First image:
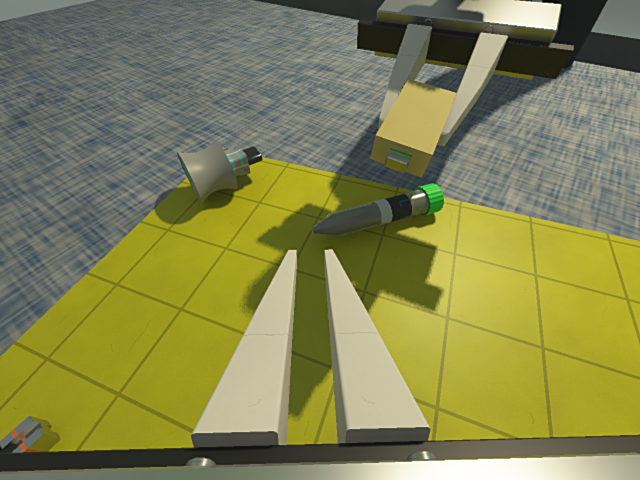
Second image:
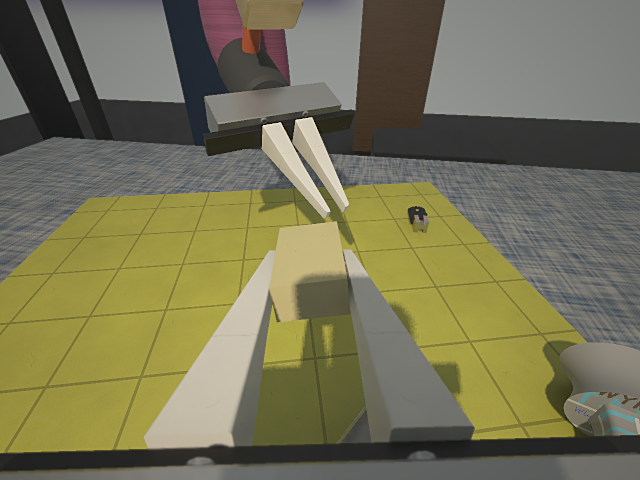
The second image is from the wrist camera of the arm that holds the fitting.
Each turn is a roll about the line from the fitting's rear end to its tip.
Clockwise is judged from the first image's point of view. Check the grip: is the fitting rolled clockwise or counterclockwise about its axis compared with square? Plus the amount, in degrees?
Clockwise, 7 degrees

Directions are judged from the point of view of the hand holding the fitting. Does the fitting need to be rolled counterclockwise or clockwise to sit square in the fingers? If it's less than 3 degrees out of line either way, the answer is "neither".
Clockwise
